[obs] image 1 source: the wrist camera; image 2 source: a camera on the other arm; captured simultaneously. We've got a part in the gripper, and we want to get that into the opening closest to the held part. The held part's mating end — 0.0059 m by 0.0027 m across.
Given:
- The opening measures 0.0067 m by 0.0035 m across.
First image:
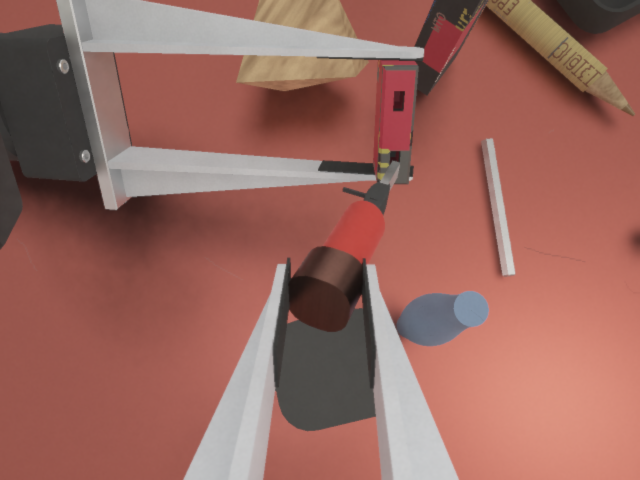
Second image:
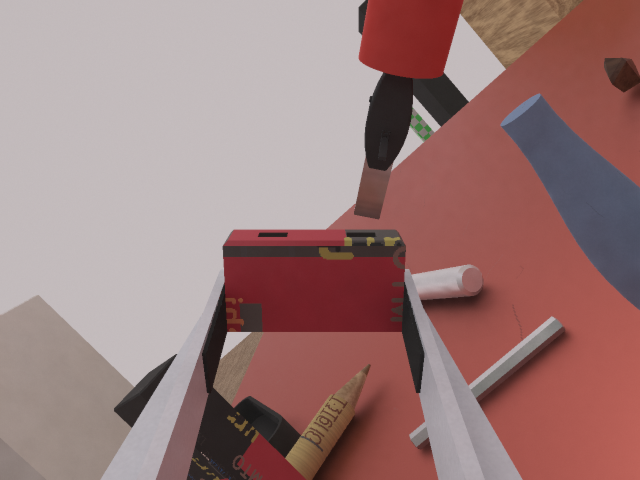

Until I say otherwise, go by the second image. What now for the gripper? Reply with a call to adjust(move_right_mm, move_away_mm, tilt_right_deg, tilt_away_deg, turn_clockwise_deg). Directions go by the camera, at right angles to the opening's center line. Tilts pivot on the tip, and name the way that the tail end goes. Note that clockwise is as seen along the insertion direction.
adjust(-1.1, 0.2, -9, 20, -7)
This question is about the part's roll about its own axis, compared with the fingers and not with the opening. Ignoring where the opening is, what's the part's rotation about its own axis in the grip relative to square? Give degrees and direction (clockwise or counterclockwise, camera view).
5.8° clockwise
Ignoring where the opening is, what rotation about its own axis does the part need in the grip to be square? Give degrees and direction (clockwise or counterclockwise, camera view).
5.8° counterclockwise
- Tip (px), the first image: [395, 168]
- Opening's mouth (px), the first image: [394, 160]
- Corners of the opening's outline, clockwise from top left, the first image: [390, 151], [400, 151], [399, 169], [389, 169]
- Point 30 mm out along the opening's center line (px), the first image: [405, 196]
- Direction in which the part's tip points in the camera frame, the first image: [0.37, -0.57, 0.73]
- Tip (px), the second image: [366, 213]
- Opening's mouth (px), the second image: [361, 234]
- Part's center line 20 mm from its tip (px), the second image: [384, 134]
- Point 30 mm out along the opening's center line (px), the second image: [364, 100]
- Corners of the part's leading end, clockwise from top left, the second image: [354, 208], [379, 213], [379, 219], [353, 214]
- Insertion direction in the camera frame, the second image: [0.00, 0.96, 0.29]
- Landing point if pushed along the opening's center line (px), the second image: [366, 235]
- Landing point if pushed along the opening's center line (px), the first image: [393, 163]
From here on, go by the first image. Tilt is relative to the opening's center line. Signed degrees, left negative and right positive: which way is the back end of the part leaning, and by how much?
-22.3°
